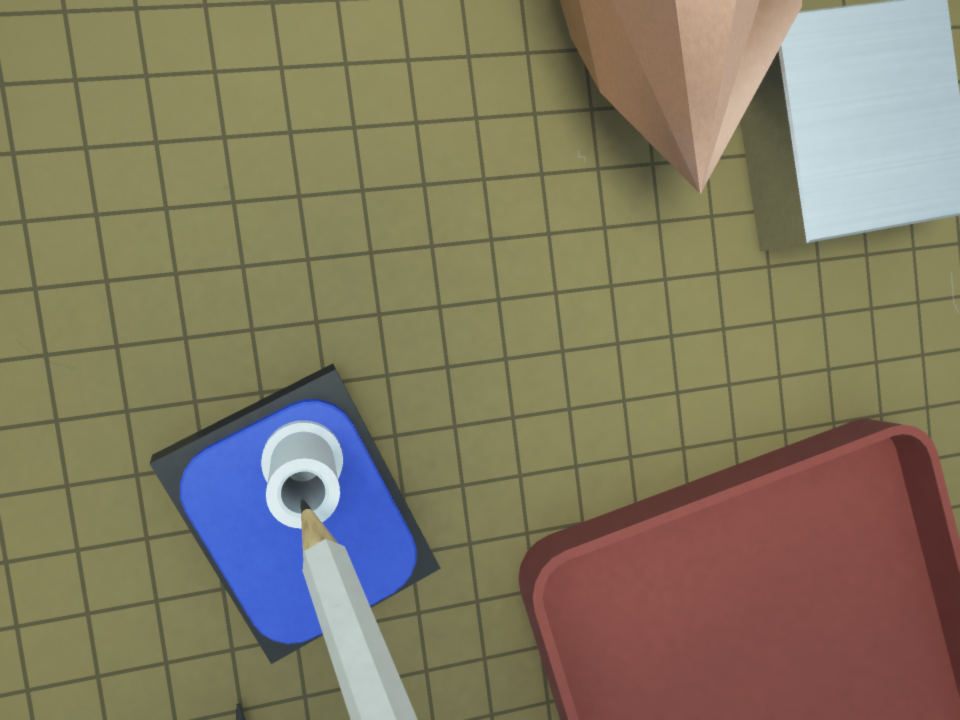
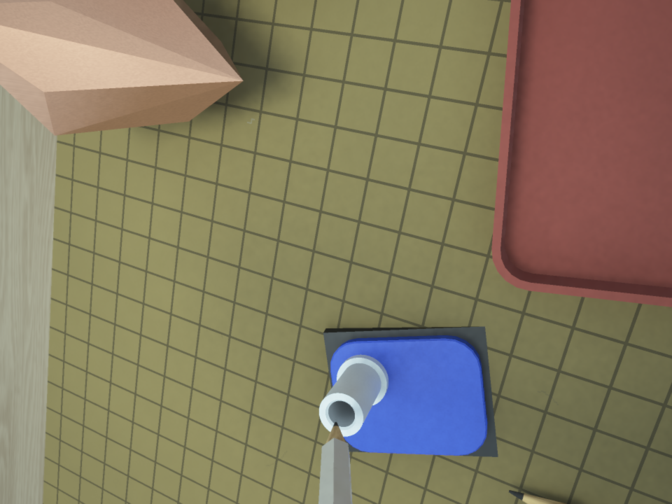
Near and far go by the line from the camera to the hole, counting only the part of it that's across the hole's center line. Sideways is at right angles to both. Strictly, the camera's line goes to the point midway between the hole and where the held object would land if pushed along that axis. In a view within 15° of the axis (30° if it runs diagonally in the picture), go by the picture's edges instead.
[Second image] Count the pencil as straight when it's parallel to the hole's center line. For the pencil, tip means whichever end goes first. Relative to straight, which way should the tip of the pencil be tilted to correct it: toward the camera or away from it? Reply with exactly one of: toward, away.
toward
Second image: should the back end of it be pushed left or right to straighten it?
left
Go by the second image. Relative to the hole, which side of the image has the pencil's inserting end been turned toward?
Left
